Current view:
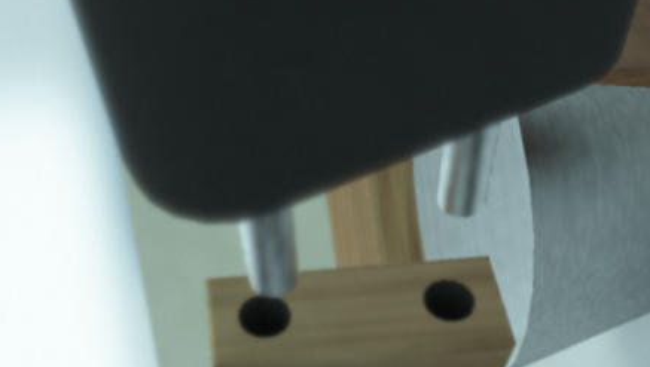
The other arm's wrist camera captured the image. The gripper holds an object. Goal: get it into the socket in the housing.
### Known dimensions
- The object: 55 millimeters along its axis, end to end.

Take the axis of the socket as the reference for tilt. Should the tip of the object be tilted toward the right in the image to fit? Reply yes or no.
no
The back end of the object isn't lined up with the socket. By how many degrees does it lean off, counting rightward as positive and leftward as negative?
-5°
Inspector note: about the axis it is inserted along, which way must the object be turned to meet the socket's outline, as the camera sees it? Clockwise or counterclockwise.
clockwise
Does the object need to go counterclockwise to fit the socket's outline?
No
